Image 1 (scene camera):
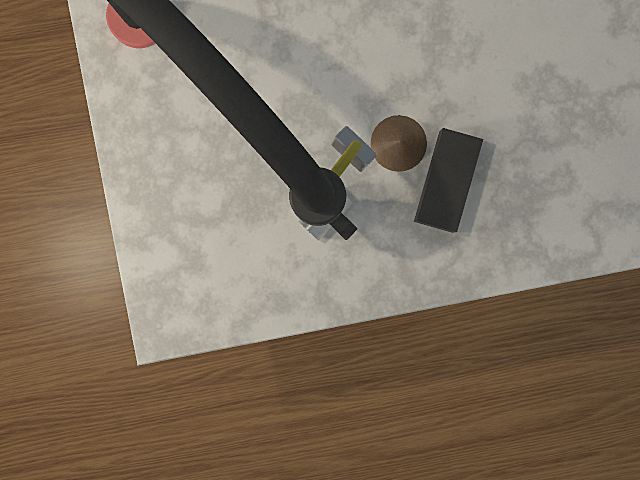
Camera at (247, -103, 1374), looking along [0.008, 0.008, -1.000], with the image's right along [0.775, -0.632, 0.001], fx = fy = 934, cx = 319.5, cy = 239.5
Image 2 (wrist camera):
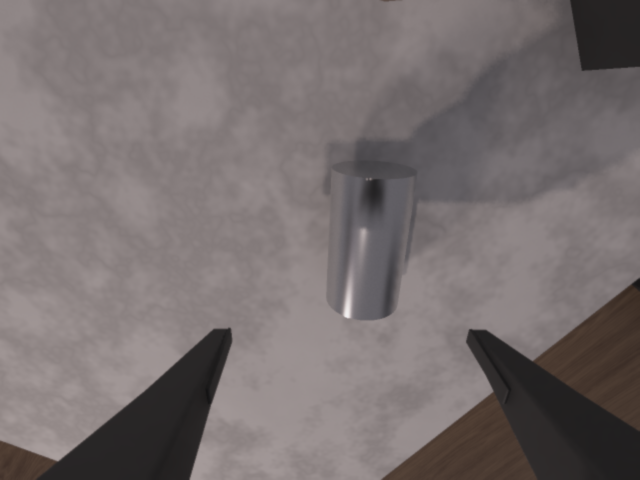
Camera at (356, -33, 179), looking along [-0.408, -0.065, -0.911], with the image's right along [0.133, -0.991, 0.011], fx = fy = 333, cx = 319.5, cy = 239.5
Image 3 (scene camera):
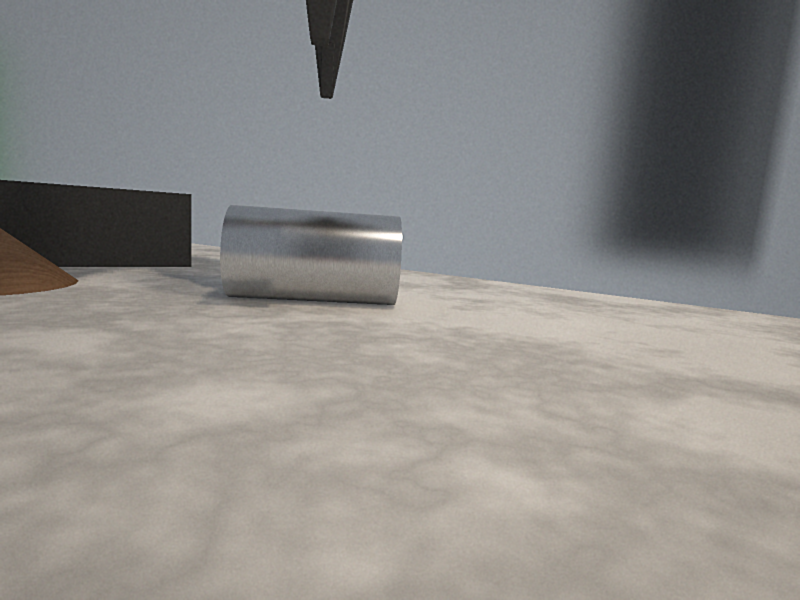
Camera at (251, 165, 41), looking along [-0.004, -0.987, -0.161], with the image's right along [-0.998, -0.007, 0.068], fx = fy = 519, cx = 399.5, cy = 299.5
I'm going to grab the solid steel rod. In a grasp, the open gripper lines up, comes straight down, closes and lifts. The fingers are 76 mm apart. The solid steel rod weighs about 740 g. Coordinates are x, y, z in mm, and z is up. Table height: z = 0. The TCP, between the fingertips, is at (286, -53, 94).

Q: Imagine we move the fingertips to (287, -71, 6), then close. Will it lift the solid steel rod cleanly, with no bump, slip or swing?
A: Yes.

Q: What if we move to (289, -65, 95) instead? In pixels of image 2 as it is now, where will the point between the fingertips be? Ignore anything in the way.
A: (388, 335)

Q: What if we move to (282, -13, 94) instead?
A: (224, 333)

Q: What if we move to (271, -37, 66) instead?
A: (299, 316)

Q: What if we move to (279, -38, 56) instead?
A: (304, 286)

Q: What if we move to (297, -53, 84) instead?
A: (352, 291)

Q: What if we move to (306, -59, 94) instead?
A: (382, 285)

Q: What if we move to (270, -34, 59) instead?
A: (294, 306)
